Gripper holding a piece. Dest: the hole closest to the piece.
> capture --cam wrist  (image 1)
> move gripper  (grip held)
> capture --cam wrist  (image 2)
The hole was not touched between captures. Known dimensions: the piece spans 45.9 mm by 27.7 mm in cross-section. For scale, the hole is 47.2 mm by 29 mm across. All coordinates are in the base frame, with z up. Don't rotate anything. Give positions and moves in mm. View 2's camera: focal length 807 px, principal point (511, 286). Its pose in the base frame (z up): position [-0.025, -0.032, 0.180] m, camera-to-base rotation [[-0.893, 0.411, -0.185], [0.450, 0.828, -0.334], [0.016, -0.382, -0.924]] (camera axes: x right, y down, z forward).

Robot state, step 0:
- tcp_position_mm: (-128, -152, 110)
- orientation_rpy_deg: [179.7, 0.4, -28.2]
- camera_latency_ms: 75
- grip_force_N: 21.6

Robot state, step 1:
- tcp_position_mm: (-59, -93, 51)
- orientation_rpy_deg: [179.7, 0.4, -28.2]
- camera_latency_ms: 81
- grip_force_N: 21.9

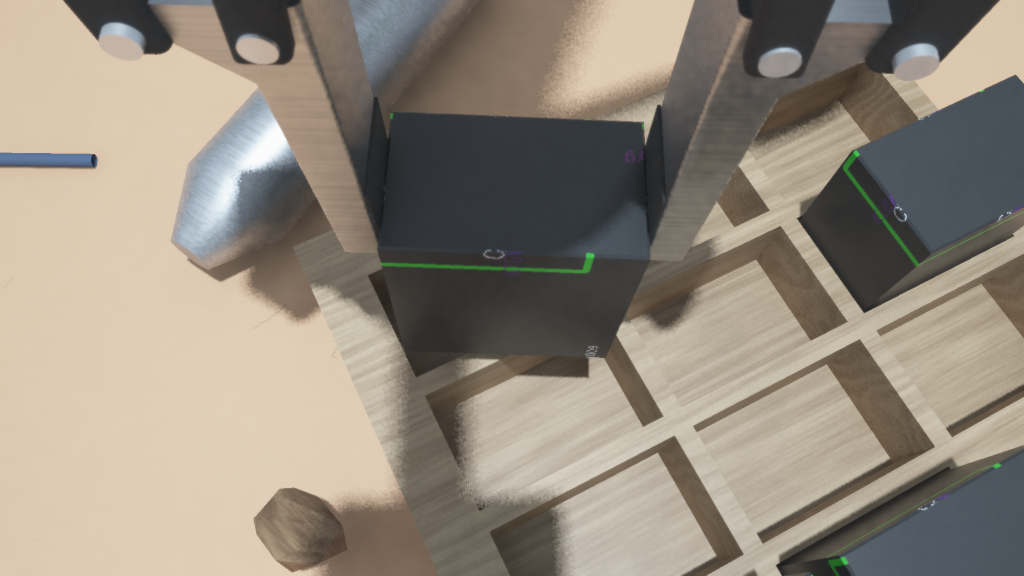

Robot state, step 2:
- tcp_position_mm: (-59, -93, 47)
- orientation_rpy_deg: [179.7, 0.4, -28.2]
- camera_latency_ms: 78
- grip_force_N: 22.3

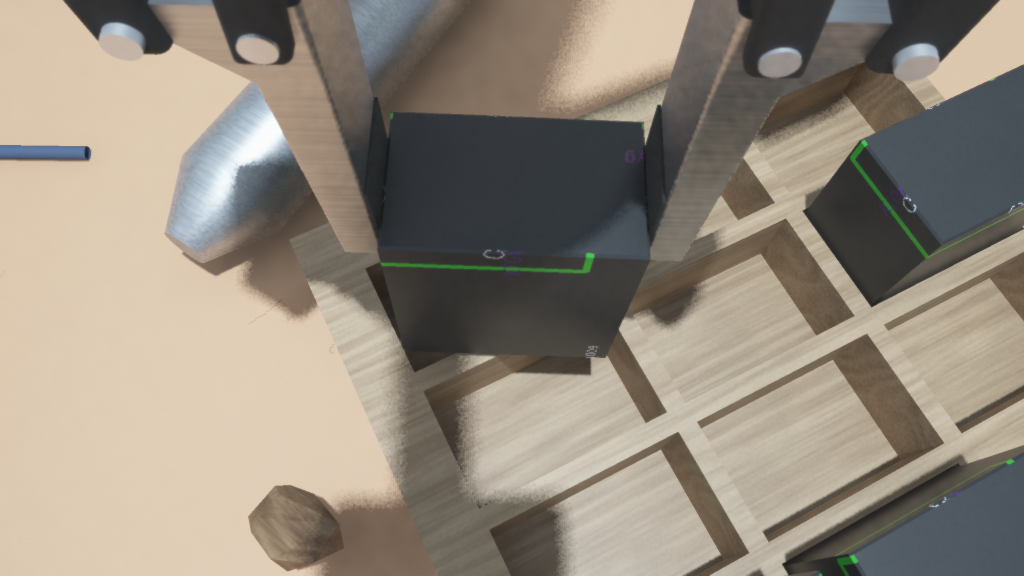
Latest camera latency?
78 ms
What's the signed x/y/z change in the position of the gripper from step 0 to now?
(69, 59, -63)
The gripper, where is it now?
(-59, -93, 47)
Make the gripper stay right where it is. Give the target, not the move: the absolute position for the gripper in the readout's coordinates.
(-59, -93, 47)
